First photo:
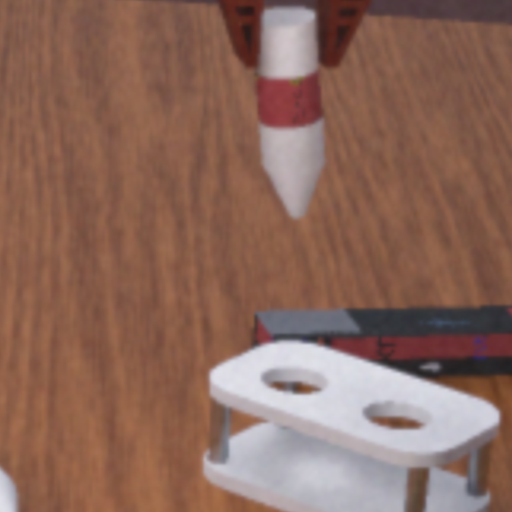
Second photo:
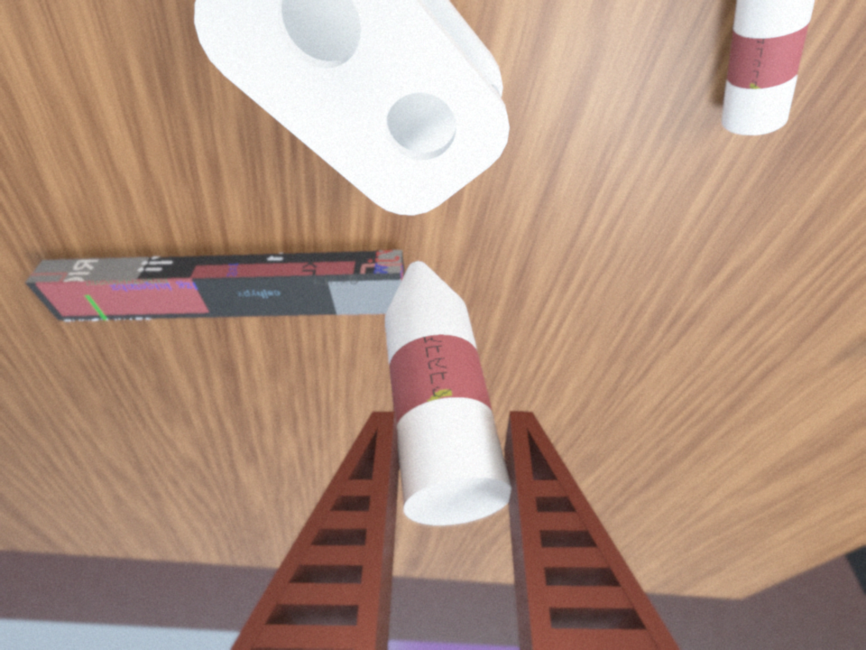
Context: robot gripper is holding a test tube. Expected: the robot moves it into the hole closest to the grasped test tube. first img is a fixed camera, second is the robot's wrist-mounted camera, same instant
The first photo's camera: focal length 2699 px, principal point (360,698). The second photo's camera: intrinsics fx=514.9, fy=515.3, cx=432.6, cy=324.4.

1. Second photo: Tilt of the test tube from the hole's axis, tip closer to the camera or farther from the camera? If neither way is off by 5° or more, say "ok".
ok
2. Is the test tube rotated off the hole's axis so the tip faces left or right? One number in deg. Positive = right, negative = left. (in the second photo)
-9
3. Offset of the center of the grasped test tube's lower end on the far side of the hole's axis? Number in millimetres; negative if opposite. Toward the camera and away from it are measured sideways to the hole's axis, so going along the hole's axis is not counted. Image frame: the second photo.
9
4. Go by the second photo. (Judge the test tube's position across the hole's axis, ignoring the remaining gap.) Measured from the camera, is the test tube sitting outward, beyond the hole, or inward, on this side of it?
Outward
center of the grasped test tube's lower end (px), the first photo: (297,214)
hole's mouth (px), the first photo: (294,380)
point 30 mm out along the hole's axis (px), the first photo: (305,260)
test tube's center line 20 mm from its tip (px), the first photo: (291,131)
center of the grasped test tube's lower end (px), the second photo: (417,268)
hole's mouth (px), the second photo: (420,128)
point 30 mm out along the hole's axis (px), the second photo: (415,205)
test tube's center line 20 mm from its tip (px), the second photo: (431,348)
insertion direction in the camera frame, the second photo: [0.02, -0.74, 0.67]
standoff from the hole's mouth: 38 mm
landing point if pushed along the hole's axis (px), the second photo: (423,163)
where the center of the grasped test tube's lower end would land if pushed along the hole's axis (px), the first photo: (285,365)
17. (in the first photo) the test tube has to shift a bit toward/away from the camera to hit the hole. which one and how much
toward, 8 mm
